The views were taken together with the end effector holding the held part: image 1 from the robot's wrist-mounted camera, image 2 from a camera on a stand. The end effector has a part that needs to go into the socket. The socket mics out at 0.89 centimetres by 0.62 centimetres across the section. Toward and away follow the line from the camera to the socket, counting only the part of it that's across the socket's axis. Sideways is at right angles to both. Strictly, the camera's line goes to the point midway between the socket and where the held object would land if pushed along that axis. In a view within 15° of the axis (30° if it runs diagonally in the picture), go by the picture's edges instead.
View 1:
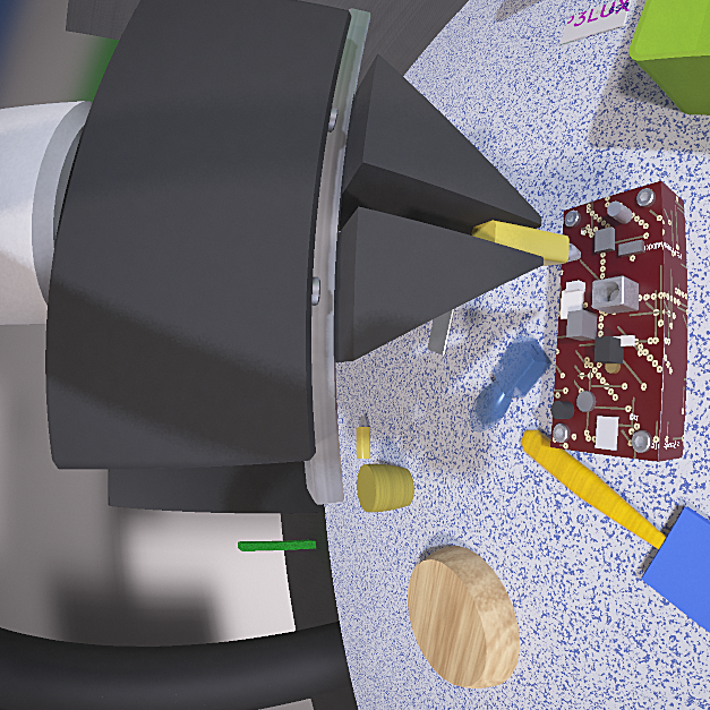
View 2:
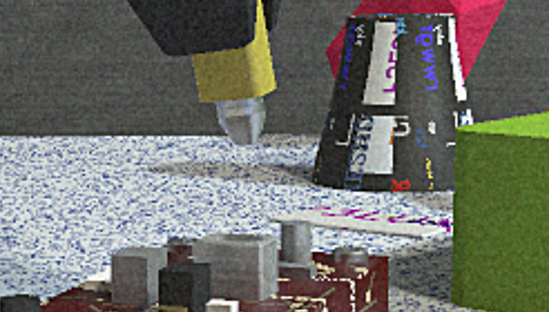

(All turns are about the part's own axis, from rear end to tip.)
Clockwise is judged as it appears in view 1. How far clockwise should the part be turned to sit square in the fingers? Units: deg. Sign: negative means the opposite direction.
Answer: -6
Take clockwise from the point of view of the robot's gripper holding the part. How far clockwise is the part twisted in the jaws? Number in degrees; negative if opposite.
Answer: 6
